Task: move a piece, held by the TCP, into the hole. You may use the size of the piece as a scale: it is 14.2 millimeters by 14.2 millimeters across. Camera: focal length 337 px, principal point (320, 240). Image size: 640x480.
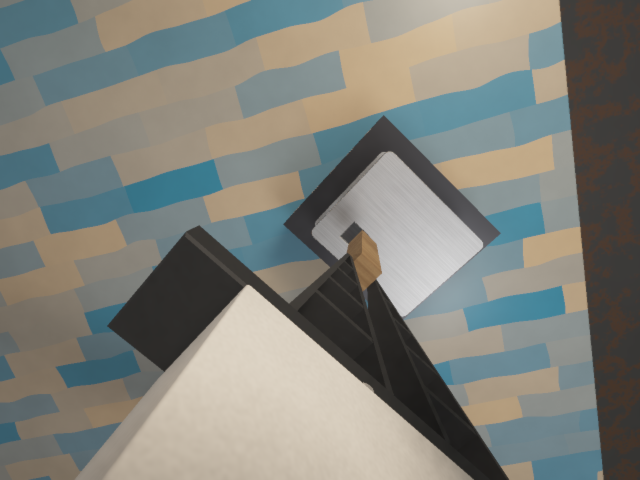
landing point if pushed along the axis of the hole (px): (360, 235)
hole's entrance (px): (354, 236)
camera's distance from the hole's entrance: 26.8 cm
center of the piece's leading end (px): (362, 243)
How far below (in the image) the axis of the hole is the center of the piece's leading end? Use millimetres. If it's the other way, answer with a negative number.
-0.7
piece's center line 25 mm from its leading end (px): (362, 251)
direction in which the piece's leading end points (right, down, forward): [0.13, -0.19, 0.97]
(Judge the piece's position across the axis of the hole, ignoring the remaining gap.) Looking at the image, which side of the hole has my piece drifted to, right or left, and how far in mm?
Right, 4.9 mm
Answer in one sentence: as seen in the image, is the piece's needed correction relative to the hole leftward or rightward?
Its needed correction is leftward.
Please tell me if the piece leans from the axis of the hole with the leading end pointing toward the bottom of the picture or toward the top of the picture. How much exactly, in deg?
down, 3°
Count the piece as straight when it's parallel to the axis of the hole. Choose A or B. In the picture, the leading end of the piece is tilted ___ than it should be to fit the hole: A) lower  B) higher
A
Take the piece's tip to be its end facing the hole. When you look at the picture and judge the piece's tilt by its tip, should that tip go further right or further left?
The tip should go further left.
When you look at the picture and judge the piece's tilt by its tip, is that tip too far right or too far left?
The tip is too far right.
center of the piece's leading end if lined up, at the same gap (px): (355, 244)
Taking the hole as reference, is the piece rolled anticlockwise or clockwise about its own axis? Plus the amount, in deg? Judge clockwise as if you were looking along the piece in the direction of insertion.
0°
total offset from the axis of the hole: 4.9 mm
